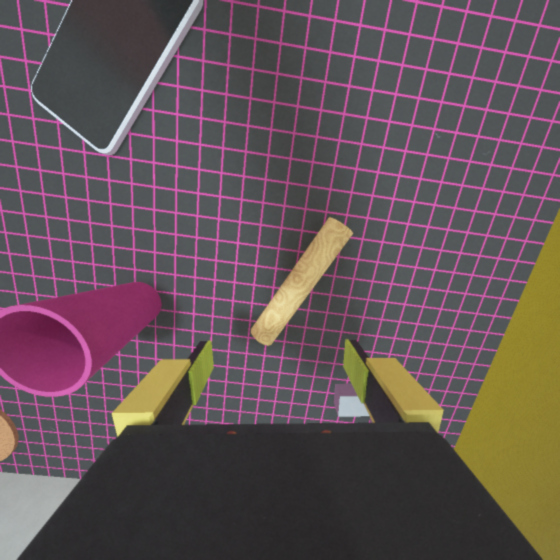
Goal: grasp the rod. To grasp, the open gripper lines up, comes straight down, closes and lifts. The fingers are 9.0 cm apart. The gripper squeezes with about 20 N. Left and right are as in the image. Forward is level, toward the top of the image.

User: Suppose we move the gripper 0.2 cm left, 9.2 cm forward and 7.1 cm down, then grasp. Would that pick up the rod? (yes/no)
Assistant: no
